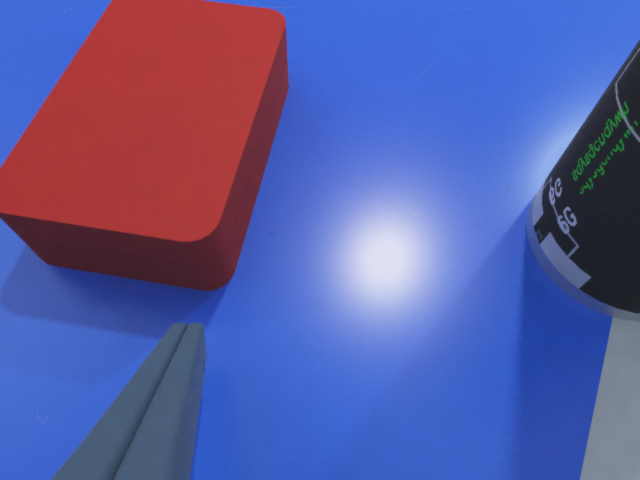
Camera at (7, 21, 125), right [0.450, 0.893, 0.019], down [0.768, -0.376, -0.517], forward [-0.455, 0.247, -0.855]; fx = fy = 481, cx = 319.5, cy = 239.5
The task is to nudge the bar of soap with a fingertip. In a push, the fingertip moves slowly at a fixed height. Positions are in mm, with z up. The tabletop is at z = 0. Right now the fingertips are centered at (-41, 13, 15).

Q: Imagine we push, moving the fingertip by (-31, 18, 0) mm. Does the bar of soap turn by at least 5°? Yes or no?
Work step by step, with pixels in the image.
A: The push goes from (190, 339) to (215, 215).
In the image, it goes mostly up.
The center of mass is at (168, 128).
The push's line passes right of the center of mass.
Pushing up, right of the center of mass, turns it counterclockwise.
Answer: Yes

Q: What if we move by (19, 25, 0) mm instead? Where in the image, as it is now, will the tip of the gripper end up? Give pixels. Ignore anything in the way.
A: (320, 363)

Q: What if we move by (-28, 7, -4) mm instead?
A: (184, 246)

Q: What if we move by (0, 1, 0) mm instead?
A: (196, 336)

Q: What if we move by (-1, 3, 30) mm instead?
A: (172, 271)

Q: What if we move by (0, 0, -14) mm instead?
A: (201, 356)
